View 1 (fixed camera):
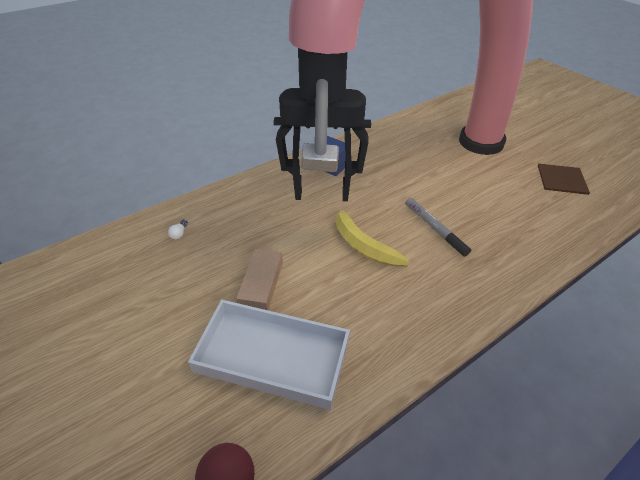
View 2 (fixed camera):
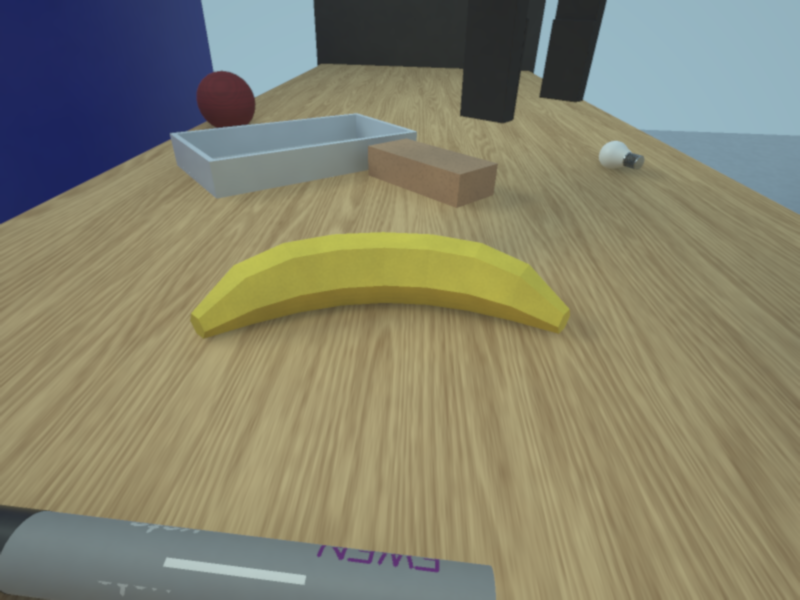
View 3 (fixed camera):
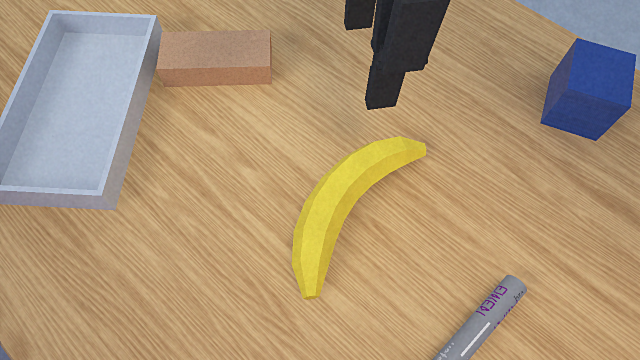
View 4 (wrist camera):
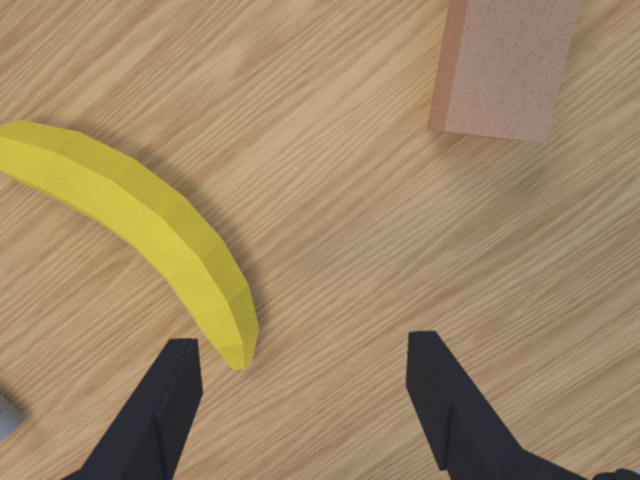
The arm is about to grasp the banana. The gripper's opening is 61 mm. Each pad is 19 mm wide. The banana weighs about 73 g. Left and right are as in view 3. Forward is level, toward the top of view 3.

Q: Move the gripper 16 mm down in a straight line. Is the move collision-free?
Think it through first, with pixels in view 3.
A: Path of the gripper's tip: [368, 62] to [366, 77]
Height above the table: 78 mm to 62 mm
Nothing is in the way.
Answer: Yes
